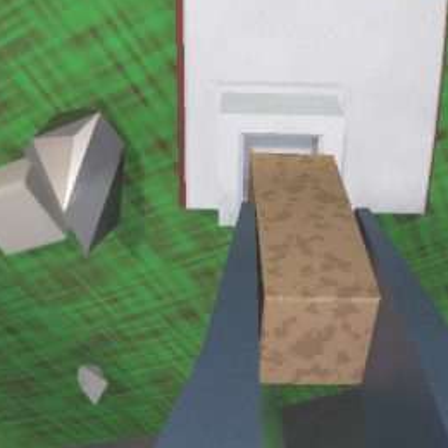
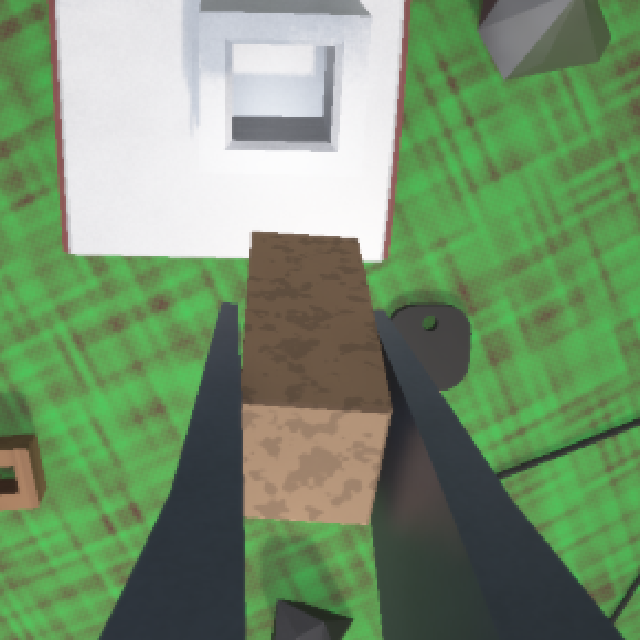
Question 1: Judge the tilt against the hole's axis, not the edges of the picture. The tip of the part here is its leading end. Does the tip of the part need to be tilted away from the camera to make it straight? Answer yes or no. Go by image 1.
yes
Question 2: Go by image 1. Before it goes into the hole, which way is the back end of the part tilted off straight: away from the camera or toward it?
The back end is tilted 3.3° away from the camera.
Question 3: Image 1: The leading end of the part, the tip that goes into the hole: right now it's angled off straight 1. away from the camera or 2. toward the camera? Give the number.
2
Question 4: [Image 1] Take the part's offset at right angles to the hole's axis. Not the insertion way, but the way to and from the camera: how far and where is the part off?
16 mm too close to the camera
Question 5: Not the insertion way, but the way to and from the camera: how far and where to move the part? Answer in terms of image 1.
16 mm farther from the camera
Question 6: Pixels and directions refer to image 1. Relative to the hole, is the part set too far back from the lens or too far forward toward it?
Too far forward toward the lens, 16 mm.
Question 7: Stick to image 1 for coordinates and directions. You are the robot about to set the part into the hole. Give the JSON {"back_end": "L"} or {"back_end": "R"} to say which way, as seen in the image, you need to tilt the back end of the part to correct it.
{"back_end": "L"}
